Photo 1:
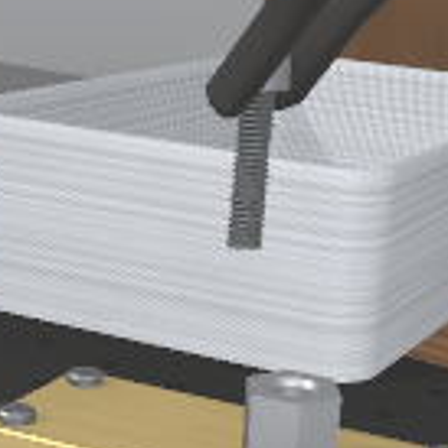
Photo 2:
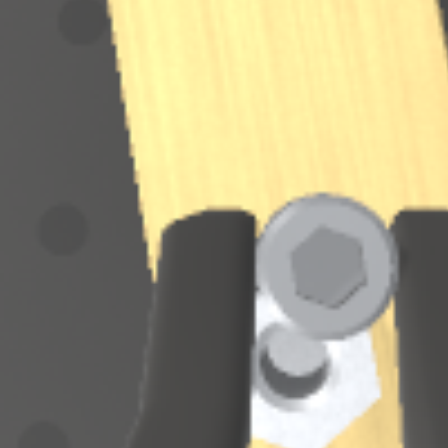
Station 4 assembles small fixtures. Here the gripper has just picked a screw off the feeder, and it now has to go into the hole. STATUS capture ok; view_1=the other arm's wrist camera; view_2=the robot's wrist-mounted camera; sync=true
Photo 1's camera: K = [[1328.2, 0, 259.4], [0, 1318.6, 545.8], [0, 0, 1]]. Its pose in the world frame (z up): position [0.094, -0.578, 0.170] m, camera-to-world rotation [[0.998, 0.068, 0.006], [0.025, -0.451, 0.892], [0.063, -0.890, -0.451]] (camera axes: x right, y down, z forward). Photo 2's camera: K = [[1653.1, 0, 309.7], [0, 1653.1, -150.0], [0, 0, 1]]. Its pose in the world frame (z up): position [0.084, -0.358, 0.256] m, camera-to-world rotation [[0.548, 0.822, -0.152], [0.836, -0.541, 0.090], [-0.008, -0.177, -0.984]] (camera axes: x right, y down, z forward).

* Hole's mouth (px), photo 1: (293,386)
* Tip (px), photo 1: (243,247)
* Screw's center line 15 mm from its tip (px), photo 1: (252,152)
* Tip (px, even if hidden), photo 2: (297,247)
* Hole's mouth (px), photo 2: (295,364)
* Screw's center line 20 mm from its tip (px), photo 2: (316,259)
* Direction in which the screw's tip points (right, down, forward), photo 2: [-0.08, 0.19, 0.98]
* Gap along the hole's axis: 20.8 mm
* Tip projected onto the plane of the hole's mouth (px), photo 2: (300,234)
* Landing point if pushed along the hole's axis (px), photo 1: (236,368)
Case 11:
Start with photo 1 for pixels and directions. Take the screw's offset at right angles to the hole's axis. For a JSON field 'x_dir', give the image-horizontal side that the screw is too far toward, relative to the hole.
left
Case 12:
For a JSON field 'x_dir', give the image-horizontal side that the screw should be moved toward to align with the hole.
right
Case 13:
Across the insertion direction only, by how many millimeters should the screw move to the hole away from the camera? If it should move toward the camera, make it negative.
-6.9 mm
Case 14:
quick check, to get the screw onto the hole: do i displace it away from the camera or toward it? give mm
toward the camera, 6.9 mm
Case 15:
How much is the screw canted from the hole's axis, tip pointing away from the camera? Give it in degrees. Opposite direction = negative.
-5
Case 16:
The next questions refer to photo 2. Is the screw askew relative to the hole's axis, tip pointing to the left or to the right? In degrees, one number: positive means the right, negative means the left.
-5
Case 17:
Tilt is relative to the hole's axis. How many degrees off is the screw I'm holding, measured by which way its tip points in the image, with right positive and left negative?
-5°
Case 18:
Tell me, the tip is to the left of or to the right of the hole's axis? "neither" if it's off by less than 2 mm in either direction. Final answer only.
neither
